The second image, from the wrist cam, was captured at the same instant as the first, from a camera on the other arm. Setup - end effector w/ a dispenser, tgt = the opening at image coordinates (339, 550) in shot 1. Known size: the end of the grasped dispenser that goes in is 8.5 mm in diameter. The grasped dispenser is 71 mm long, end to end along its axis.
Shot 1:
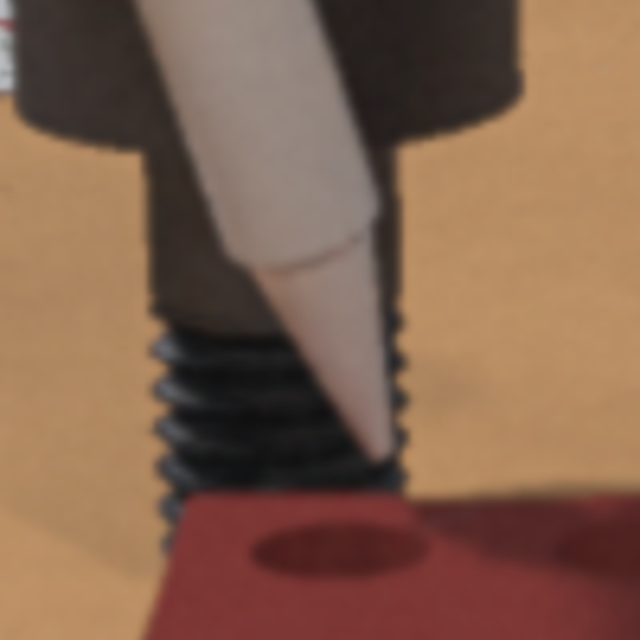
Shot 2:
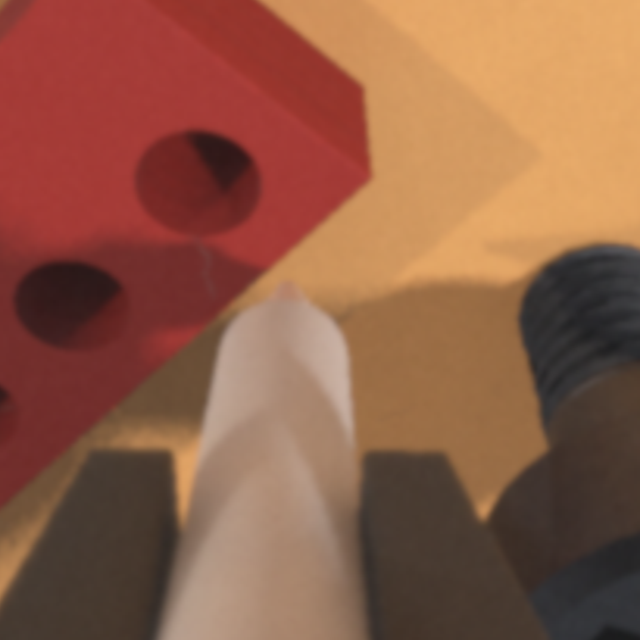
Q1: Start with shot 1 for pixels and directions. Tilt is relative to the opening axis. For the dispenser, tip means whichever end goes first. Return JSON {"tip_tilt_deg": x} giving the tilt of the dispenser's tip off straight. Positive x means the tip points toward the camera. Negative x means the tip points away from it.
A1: {"tip_tilt_deg": -13.1}
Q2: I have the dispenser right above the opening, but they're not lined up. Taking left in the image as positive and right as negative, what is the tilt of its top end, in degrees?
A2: 15.2°
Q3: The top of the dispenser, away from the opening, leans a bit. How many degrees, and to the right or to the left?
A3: 15.2° to the left
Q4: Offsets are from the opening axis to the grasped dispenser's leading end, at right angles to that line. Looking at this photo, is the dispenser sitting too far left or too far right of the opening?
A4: It's sitting too far right.
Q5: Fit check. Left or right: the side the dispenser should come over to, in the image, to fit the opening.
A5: Left
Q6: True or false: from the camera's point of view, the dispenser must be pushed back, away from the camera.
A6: False
